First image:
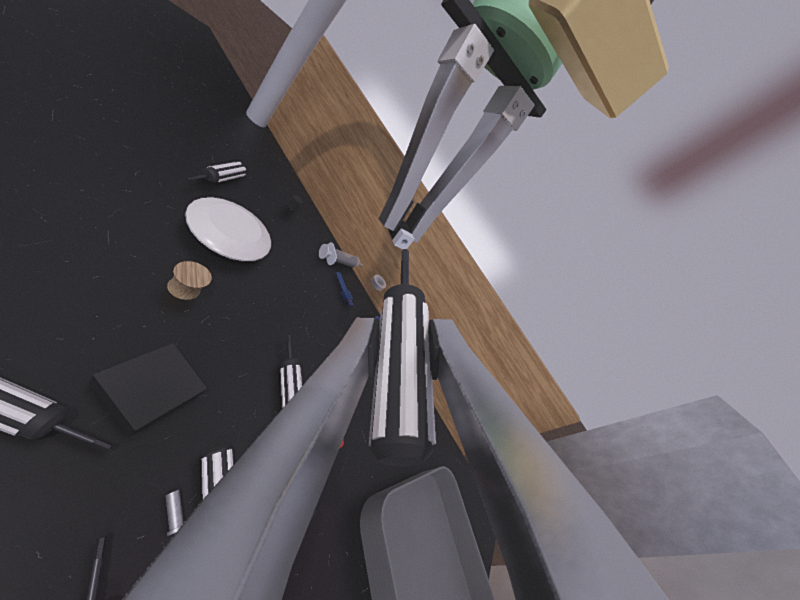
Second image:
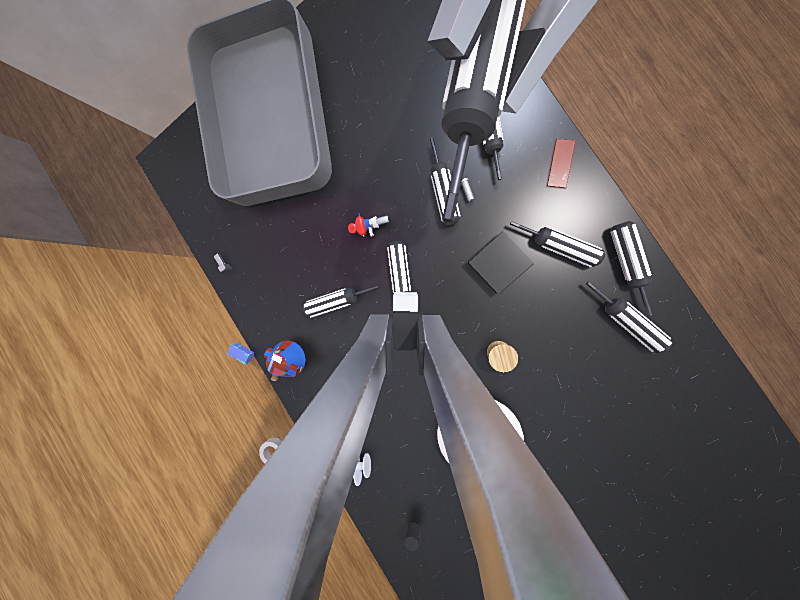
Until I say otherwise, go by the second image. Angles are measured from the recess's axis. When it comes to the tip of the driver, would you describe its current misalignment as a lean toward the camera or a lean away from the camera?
Toward
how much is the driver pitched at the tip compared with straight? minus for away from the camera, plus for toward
+12°
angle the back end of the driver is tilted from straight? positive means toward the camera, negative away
-12°
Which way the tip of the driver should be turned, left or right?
It should be turned to the right.
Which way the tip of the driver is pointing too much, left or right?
It points too much to the left.
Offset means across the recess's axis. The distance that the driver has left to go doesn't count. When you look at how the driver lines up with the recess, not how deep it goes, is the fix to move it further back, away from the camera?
Yes
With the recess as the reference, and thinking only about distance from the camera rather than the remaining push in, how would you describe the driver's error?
Closer to the camera than the target
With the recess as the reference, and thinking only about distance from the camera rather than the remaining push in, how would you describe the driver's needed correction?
Further from the camera
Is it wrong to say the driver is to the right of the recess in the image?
No
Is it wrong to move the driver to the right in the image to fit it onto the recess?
Yes
